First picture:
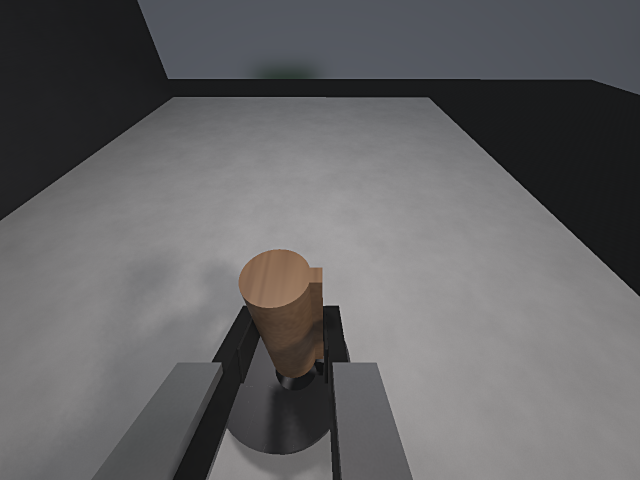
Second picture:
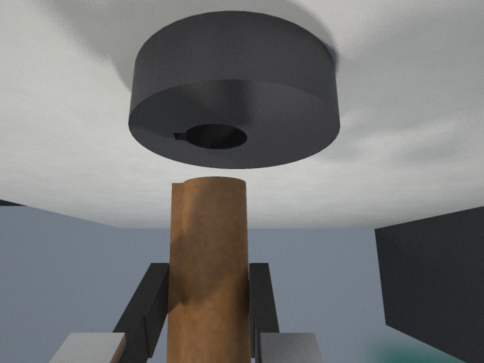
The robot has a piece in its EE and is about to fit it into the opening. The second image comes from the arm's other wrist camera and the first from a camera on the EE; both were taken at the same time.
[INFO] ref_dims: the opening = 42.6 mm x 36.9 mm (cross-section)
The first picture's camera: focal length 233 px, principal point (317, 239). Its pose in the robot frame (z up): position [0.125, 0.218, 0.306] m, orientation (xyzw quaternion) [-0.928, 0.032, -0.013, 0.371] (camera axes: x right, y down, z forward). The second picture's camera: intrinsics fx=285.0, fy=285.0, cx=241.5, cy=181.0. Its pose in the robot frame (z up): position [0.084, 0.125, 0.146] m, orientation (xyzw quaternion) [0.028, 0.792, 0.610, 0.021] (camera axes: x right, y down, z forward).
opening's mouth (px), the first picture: (296, 366)
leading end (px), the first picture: (294, 353)
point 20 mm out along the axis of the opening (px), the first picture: (294, 359)
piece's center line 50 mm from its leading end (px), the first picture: (287, 324)
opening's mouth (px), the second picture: (216, 138)
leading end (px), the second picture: (215, 183)
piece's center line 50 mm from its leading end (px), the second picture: (215, 275)
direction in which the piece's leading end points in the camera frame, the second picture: [-0.02, -0.98, 0.22]
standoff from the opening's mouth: 27.1 mm
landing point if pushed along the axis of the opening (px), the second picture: (216, 139)
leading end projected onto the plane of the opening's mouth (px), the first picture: (296, 363)
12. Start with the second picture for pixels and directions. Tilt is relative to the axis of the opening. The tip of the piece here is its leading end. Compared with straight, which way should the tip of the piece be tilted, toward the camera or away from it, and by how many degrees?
Away from the camera, 2°
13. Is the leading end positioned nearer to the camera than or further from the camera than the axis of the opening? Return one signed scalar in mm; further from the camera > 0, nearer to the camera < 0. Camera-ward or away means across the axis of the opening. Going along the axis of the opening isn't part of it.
2.3
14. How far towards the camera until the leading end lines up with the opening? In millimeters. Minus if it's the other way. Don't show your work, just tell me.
2.3
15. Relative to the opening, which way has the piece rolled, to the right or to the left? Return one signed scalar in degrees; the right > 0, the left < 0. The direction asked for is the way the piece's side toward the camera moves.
-5
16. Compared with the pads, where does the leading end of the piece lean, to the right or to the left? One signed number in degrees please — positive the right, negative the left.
-1
